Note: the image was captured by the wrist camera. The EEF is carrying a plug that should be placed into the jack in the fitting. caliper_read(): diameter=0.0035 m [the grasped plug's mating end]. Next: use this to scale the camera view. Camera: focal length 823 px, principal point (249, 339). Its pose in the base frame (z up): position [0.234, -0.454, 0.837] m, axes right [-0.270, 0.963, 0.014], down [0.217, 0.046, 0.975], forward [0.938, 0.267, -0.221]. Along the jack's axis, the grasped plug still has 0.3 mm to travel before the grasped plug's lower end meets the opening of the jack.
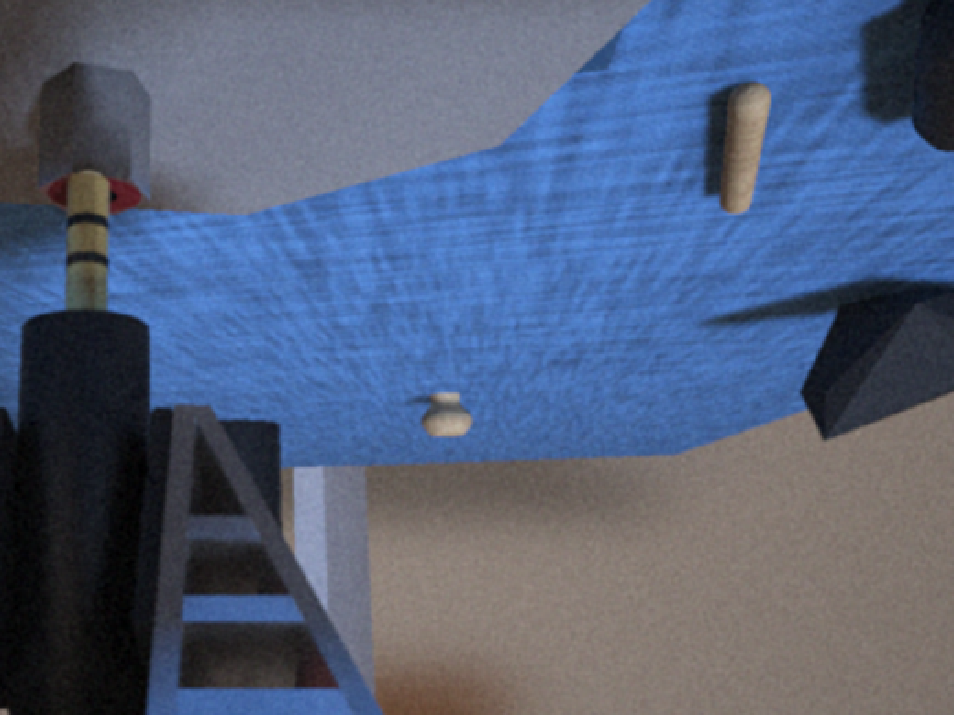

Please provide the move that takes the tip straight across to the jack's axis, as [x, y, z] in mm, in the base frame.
[4.4, 0.9, 0.0]
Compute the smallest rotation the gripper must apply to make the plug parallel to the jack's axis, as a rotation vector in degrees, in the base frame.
[0, 6, 0]
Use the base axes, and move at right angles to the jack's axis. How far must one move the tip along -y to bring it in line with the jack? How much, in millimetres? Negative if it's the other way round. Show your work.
Move right ≈ 0.6 mm, along [-0.08, 1.00, 0.00]
Move to the far side ≈ 4.4 mm, along [1.00, 0.08, 0.00]
y: 0.6 × 1.0 + 4.4 × 0.08 = 1.0 mm
=> -1.0
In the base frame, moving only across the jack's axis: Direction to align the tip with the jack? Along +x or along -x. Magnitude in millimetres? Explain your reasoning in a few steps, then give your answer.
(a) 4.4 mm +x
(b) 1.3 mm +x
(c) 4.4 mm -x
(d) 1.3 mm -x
Move right ≈ 0.6 mm, along [-0.08, 1.00, 0.00]
Move to the far side ≈ 4.4 mm, along [1.00, 0.08, 0.00]
x: 0.6 × -0.08 + 4.4 × 1.0 = 4.4 mm
=> a
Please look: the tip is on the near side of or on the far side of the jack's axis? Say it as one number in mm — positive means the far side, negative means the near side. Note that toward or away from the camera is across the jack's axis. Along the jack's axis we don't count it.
-4.4
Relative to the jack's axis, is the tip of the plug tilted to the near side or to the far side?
far side
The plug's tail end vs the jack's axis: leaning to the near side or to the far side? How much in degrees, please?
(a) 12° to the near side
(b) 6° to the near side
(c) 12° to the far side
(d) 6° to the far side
b
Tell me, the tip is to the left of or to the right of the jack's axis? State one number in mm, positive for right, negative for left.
-0.6
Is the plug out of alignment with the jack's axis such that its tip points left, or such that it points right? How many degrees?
left, 1°
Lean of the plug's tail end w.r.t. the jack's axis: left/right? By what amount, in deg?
right, 1°
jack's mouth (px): (94, 194)
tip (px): (88, 177)
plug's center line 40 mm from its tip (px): (81, 674)
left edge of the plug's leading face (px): (74, 176)
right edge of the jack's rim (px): (117, 196)
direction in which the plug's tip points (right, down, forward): [-0.05, -0.95, 0.31]
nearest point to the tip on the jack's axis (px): (94, 197)
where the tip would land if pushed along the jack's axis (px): (88, 174)
